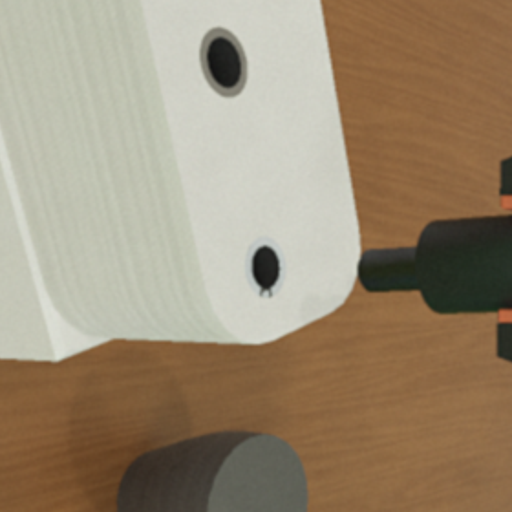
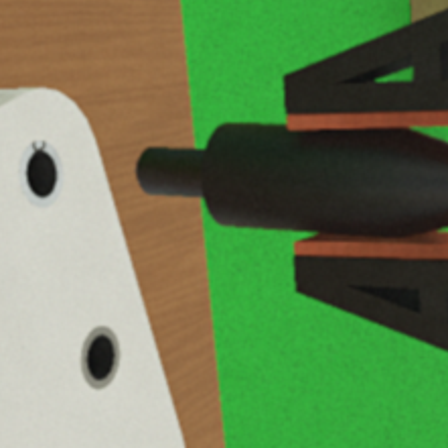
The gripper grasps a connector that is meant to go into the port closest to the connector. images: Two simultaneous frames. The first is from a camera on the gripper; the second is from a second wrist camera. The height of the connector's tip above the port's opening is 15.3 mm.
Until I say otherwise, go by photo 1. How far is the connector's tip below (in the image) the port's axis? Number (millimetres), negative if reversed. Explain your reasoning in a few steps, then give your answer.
Tip at (365, 271), port at (265, 267)
Gap along the axis ≈ 15.3 mm
Pushed straight in, it lands at (268, 271)
Its miss has a component of 3.5 px down in the image
Scale that way ≈ 7.61 px/mm
Offset = 3.5 / 7.61 = 0.5 mm
Answer: +0.5

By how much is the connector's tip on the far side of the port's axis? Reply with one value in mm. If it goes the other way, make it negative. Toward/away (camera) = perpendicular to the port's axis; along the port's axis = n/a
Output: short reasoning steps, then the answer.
Photo 1: tip at (365, 271), port at (265, 267)
Photo 2: tip at (144, 170), port at (41, 174)
Let g be the gap along the axis, d the offset away from photo 1's camera, and s the offset downward in photo 1
s ≈ 0.5 mm
In photo 1 it looks 12.1 mm out along the axis: 0.76 g + 0.65 d = 12.1
In photo 2 it looks 11.4 mm out along the axis: 0.77 g - 0.63 d - 0.1 s = 11.4
Solving: g = 15.4 mm, d = 0.6 mm
Answer: +0.6

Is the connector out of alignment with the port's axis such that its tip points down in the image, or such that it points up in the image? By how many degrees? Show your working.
Tip at (365, 271)
10 mm back along its center line: (433, 267)
If it were straight, that would be at (433, 271)
The difference has a component of 3.8 px up in the image
At about 8.21 px/mm, that's 3.8 / 8.21 = 0.5 mm
Its back end leans asin(0.5 / 10) = 3° that way, so its tip points down in the image
Answer: 3 degrees down

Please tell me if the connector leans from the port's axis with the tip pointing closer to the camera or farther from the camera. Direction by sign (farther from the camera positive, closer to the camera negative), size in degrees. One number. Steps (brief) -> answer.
Tip at (365, 271)
10 mm back along its center line: (433, 267)
If it were straight, that would be at (433, 271)
The difference has a component of 0.0 px closer to the camera
At about 4.28 px/mm, that's 0.0 / 4.28 = 0.0 mm
Its back end leans asin(0.0 / 10) = 0° that way
Answer: 0
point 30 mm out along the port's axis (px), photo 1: (464, 267)
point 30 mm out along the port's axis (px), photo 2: (259, 173)
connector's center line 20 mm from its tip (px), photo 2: (301, 178)
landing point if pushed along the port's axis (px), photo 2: (38, 171)

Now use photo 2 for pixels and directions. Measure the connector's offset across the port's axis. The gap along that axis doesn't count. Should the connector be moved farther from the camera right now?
Yes

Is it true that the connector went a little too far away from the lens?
No
